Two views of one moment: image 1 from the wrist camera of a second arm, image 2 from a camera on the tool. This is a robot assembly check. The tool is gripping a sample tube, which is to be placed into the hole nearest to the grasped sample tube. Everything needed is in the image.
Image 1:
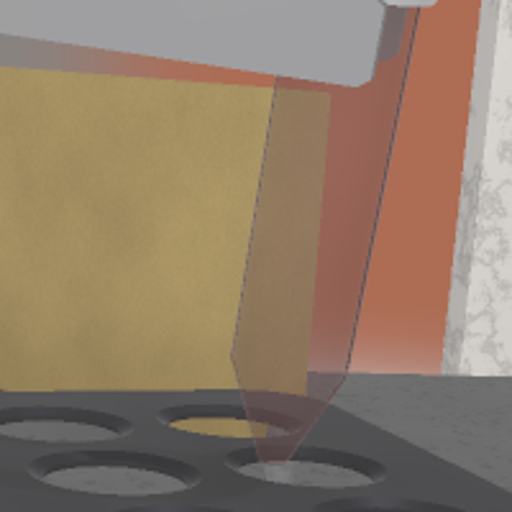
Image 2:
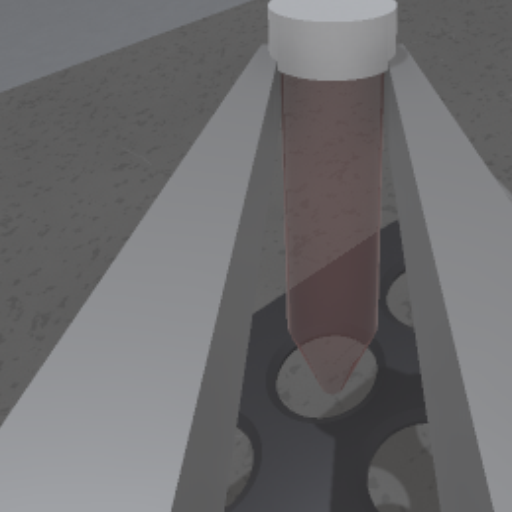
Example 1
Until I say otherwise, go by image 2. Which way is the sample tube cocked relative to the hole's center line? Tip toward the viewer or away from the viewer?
Toward
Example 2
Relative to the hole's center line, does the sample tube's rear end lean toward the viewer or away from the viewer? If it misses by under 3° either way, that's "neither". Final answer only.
Away
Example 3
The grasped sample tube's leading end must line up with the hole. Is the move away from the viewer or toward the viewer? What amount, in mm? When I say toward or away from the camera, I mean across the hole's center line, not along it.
Away, 4.7 mm
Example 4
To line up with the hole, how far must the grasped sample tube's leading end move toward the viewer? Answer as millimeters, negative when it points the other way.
-4.7
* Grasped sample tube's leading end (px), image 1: [272, 459]
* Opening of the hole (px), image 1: [306, 465]
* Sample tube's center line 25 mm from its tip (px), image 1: [303, 287]
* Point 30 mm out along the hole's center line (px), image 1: [325, 245]
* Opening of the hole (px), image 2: [325, 369]
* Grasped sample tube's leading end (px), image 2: [332, 386]
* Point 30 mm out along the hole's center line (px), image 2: [292, 246]
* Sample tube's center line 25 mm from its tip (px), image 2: [332, 269]
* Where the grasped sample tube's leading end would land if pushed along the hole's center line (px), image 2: [333, 388]
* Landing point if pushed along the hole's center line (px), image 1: [272, 463]
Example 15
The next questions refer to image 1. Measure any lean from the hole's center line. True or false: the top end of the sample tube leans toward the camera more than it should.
True
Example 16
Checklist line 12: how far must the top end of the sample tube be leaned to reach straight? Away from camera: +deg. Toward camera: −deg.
12°
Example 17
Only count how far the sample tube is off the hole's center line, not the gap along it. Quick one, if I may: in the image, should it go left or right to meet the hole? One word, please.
right
